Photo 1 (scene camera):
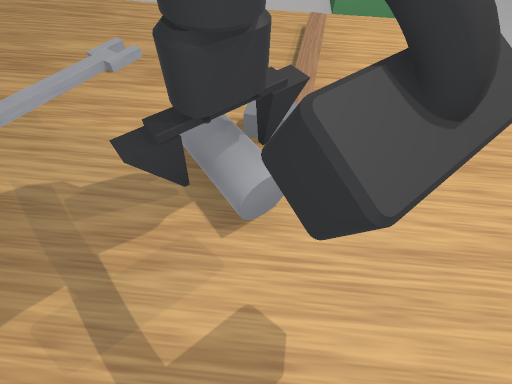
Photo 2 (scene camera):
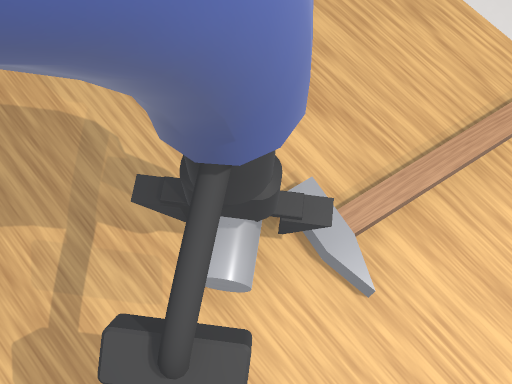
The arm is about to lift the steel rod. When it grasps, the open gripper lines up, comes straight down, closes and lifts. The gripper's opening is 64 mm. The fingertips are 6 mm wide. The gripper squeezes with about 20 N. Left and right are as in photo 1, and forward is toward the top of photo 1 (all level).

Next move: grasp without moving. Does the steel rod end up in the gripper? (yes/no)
yes
